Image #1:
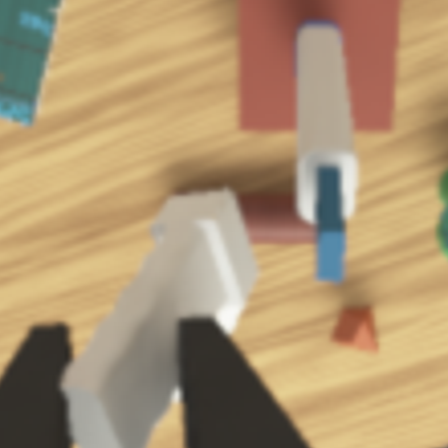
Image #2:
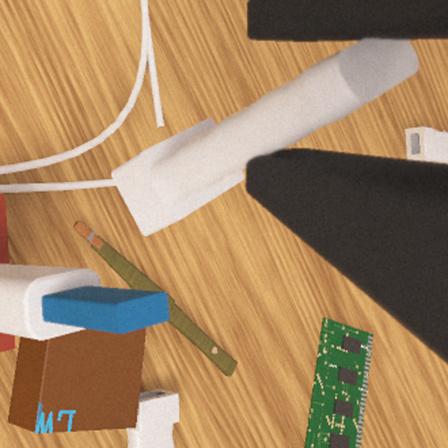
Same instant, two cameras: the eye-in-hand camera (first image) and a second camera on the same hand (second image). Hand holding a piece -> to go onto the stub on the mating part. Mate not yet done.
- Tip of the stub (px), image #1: [331, 257]
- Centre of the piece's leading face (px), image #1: [214, 236]
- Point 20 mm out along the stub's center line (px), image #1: [334, 325]
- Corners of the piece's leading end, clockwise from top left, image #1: [168, 196], [232, 188], [261, 275], [198, 280]
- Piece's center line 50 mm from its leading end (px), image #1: [98, 424]
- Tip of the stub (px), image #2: [143, 312]
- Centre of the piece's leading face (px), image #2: [163, 184]
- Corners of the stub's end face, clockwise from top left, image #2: [116, 304], [167, 291], [169, 320], [118, 335]
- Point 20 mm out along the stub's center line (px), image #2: [222, 321]
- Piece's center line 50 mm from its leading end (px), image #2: [369, 68]
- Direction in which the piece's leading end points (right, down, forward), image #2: [-0.59, 0.42, 0.69]
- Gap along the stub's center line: 2.0 mm
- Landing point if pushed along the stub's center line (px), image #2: [156, 184]
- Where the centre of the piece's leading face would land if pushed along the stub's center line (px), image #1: [215, 230]
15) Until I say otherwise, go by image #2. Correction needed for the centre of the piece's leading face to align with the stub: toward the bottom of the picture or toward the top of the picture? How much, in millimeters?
Down, 21.6 mm
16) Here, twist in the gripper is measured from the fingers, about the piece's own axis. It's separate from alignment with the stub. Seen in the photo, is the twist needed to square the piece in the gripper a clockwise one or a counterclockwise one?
It's a clockwise twist.
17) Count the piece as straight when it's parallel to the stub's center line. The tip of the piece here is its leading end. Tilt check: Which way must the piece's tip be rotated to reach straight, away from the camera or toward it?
The tip must be rotated 4° toward the camera.
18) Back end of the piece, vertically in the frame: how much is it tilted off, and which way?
14°, up
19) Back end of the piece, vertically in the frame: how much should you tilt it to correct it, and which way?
14°, down
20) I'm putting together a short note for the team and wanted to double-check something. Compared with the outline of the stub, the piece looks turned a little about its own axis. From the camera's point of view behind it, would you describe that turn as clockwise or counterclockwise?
Counterclockwise
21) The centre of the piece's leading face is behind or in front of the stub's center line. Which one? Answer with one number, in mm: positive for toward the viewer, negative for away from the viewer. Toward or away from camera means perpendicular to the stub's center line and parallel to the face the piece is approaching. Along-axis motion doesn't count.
-1.9
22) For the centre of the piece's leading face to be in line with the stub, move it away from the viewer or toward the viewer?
Toward
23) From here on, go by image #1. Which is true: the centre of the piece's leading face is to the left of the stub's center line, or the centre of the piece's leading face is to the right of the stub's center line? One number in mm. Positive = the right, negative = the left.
-21.0
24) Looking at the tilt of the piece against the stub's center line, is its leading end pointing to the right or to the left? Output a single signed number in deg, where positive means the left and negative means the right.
-15
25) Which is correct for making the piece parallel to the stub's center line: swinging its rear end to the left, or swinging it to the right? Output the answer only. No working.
Right
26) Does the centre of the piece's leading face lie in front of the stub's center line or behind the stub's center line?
In front
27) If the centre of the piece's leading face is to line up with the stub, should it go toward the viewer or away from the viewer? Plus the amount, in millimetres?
Away, 5.4 mm
